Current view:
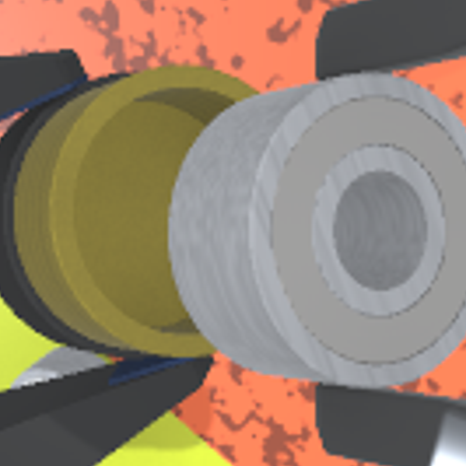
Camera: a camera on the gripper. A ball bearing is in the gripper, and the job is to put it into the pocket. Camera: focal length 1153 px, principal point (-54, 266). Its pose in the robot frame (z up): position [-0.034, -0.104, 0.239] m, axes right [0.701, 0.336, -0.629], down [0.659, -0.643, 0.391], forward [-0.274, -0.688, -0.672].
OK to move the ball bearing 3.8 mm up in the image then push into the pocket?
Not yet. Swing the ball bearing's rear end 7 degrees toward the camera, pivoting on its leading end. Then make that move, and slide it straight in.

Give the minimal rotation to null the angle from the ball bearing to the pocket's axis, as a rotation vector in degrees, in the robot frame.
[5, -5, 3]

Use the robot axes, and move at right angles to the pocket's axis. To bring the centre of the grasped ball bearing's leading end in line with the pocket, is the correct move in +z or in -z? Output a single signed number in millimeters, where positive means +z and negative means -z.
-1.6

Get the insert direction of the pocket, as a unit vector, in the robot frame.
[-0.45, -0.75, -0.48]

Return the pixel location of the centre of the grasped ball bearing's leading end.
(289, 234)

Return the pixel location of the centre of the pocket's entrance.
(188, 210)

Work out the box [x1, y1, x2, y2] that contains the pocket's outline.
[73, 86, 298, 334]

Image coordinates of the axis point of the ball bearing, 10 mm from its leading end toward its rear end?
(349, 231)

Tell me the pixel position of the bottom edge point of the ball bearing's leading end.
(297, 376)

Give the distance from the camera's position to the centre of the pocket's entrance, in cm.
16.5 cm

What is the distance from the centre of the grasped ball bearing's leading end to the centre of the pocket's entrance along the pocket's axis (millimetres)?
25.9

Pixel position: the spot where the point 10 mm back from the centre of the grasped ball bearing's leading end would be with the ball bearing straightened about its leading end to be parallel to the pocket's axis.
(339, 232)

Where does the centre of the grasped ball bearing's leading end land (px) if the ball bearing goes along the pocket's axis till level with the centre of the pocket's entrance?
(187, 238)
